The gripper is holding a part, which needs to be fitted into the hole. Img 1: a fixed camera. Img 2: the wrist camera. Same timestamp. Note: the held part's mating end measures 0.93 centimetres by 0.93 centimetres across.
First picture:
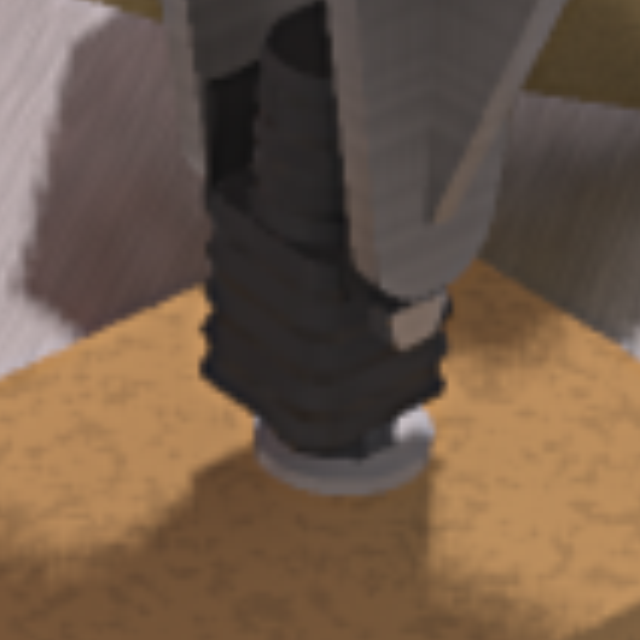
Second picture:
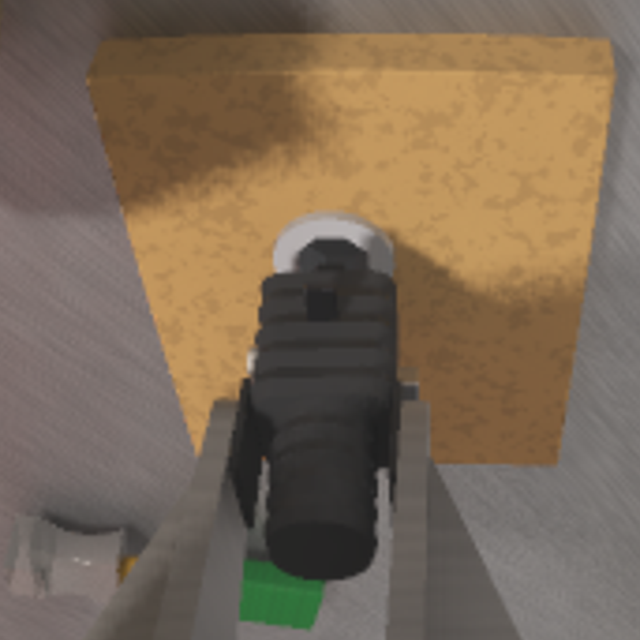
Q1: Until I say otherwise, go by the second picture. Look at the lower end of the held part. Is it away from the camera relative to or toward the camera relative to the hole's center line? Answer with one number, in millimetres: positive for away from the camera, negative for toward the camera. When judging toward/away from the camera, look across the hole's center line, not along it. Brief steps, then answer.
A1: The second picture: tip at (333, 284), hole at (333, 263)
The first picture: tip at (318, 428), hole at (343, 429)
Let g be the gap along the axis, d the offset away from the second picture's camera, and s the offset to the right in the second picture
s ≈ 0.3 mm
In the second picture it looks 3.2 mm out along the axis: 0.73 g + 0.69 d = 3.2
In the first picture it looks 0.0 mm out along the axis: 0.83 g - 0.31 d - 0.47 s = 0.0
Solving: g = 1.4 mm, d = 3.2 mm
=> 3.2
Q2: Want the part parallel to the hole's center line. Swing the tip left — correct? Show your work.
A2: Tip at (333, 284)
30 mm back along its center line: (324, 449)
If it were straight, that would be at (314, 449)
The difference has a component of 10.5 px right
At about 7.41 px/mm, that's 10.5 / 7.41 = 1.4 mm
Its tail end leans asin(1.4 / 30) = 3° that way, so its tip points left
=> no
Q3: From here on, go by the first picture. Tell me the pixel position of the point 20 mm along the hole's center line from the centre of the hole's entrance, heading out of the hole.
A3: (349, 260)
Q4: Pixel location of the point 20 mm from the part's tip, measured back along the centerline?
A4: (330, 263)
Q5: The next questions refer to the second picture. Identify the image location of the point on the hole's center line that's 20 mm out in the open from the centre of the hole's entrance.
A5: (320, 367)
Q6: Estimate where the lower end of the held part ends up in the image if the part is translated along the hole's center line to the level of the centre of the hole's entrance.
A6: (334, 277)
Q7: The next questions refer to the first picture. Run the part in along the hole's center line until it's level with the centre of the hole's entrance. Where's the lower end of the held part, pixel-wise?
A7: (317, 440)
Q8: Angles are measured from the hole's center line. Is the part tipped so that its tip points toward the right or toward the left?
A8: Its tip points toward the left.
